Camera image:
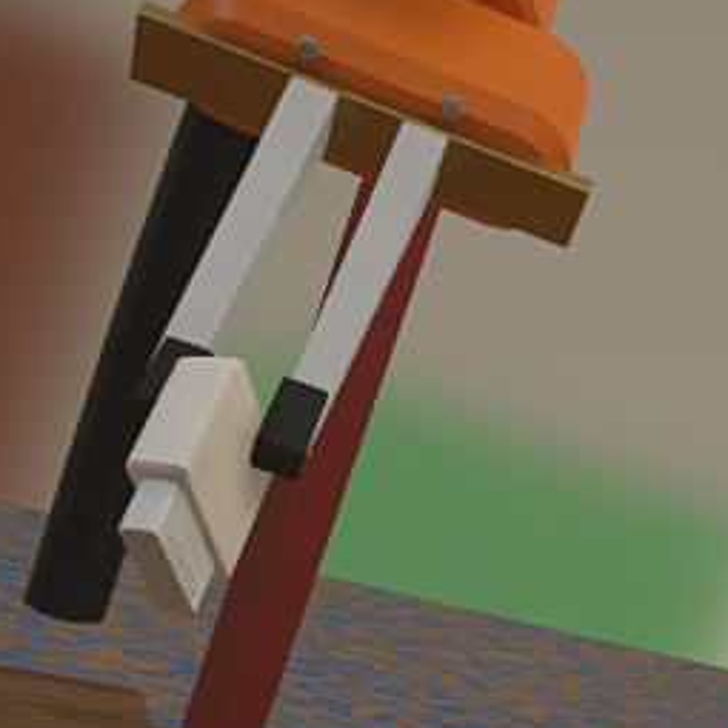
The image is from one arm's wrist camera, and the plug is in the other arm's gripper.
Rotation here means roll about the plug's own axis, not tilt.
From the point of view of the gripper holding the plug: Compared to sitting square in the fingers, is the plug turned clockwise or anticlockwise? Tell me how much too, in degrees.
Clockwise, 21°
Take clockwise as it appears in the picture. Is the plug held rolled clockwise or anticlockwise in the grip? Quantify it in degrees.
Anticlockwise, 21°
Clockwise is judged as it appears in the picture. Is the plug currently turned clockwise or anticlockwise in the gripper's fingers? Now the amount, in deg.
Anticlockwise, 21°
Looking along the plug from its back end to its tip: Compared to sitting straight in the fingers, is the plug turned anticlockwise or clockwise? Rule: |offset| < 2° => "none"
Clockwise
